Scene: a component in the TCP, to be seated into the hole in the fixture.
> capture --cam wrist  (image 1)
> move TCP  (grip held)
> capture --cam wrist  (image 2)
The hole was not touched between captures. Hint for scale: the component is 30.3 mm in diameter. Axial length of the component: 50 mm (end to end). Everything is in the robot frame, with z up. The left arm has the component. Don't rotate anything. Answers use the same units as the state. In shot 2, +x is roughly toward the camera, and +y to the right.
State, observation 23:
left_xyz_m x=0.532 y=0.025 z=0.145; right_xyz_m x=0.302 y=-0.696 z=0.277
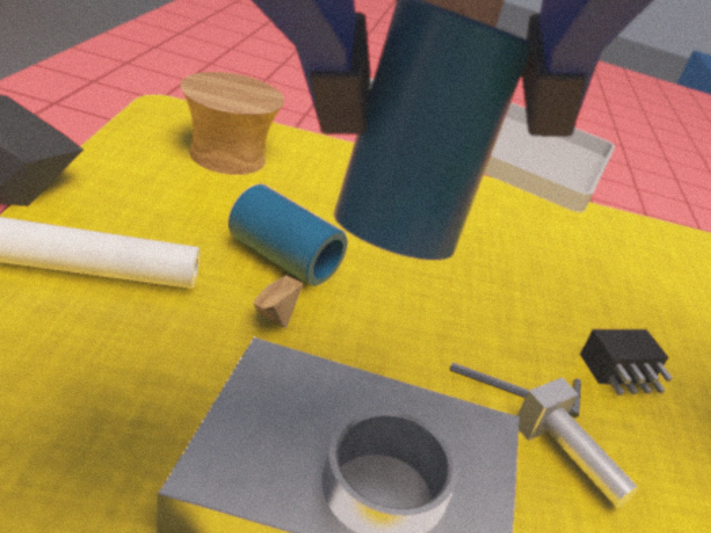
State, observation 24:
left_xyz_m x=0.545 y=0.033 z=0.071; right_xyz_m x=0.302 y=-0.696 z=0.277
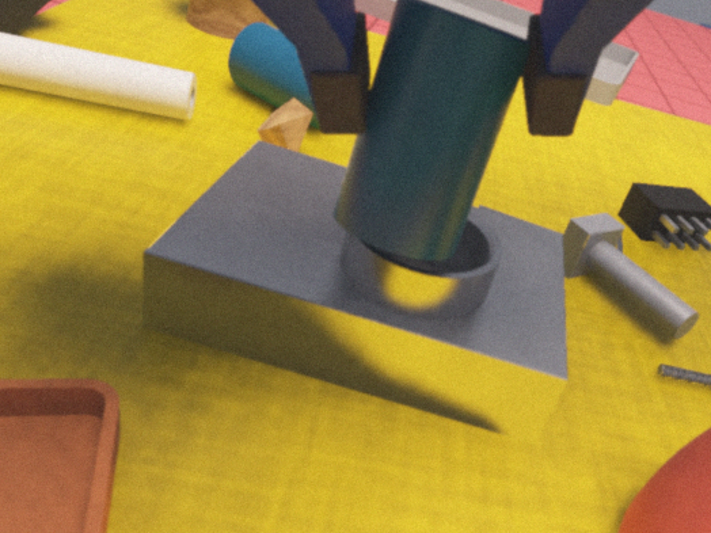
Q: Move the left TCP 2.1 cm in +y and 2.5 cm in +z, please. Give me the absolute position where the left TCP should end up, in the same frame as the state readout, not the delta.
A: x=0.545 y=0.054 z=0.096

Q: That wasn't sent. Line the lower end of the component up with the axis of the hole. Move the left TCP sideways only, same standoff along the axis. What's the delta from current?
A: x=-0.010 y=0.009 z=0.000

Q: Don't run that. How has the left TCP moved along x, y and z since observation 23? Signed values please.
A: x=0.013 y=0.008 z=-0.074

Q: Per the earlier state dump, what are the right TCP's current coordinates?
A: x=0.302 y=-0.696 z=0.277
